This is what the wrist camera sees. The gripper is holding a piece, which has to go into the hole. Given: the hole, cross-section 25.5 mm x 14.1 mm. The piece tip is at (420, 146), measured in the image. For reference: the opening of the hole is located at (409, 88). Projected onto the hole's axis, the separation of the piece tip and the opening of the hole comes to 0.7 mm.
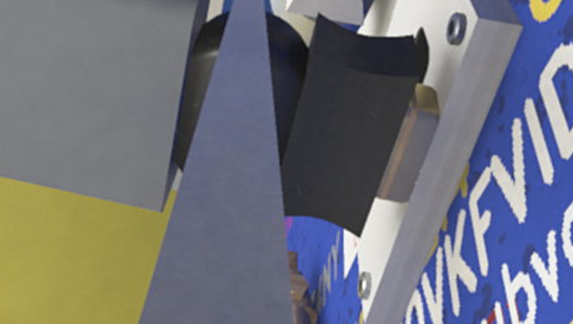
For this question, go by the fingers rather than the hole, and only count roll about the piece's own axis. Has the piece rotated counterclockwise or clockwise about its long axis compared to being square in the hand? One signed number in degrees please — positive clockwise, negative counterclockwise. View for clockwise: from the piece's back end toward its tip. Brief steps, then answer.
Across its tip, its midline runs from (404, 187) to (438, 102)
Square in the fingers, that would run from (404, 188) to (438, 102)
So it's rolled about 0°
Answer: 0
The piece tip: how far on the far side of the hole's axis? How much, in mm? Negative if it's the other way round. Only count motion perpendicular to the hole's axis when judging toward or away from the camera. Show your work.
Tip at (420, 146), hole at (409, 88)
Gap along the axis ≈ 0.7 mm
Pushed straight in, it lands at (424, 147)
Its miss has a component of 23.6 px toward the camera
Scale that way ≈ 1.39 px/mm
Offset = 23.6 / 1.39 = 17.0 mm
Answer: -17.0
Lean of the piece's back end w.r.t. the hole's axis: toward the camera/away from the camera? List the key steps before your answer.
If it were straight, the piece would be seen about 73° from end-on
It's seen about 76° from end-on
Its back end leans 76 - 73 = 3° away from the camera, so its tip points toward the camera
Answer: Away
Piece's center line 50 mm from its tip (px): (163, 87)
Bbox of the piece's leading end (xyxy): [403, 86, 441, 206]
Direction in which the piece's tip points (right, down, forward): [0.97, 0.23, 0.03]
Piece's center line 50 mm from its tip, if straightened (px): (157, 104)
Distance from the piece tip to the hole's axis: 20.3 mm
